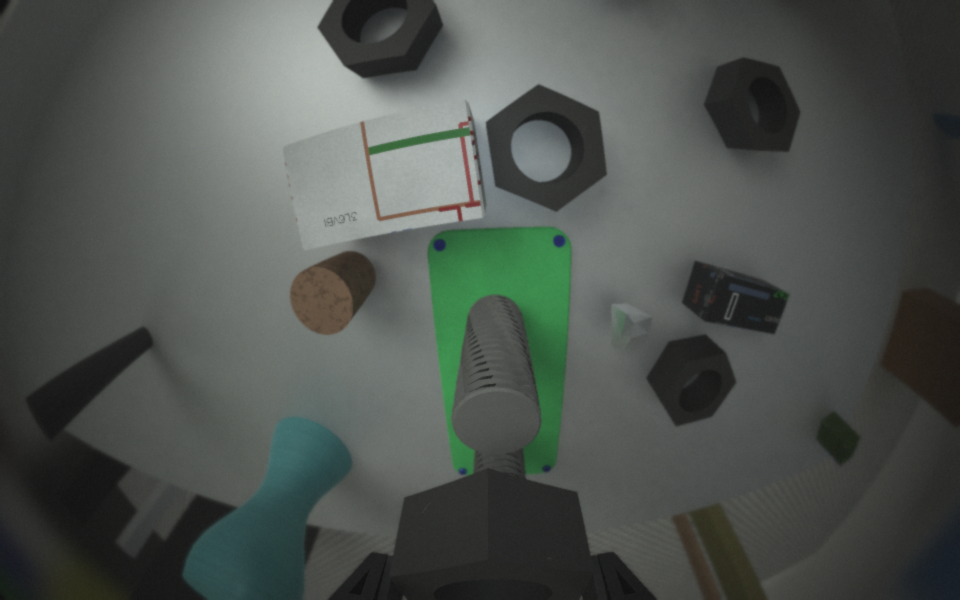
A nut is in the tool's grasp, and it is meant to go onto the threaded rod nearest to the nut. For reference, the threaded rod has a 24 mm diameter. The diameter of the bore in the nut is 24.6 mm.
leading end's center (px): (492, 521)
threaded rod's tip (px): (496, 425)
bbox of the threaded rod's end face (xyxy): [454, 391, 539, 454]
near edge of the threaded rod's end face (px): (496, 391)
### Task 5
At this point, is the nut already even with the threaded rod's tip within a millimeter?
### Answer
no
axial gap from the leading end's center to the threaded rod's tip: 19 mm
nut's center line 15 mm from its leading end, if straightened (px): (492, 574)
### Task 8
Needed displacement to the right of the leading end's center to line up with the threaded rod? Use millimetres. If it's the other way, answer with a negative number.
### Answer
1
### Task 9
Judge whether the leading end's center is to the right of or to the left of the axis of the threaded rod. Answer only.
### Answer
left
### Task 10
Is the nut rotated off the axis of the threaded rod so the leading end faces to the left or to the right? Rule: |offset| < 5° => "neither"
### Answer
neither
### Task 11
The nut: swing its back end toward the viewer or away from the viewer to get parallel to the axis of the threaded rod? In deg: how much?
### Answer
3° toward
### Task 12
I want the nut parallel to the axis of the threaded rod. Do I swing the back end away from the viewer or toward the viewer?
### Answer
toward
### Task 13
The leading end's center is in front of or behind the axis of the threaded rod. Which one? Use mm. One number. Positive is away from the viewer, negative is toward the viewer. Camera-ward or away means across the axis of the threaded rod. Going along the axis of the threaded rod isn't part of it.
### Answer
15
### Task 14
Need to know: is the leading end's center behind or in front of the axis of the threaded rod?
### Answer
behind
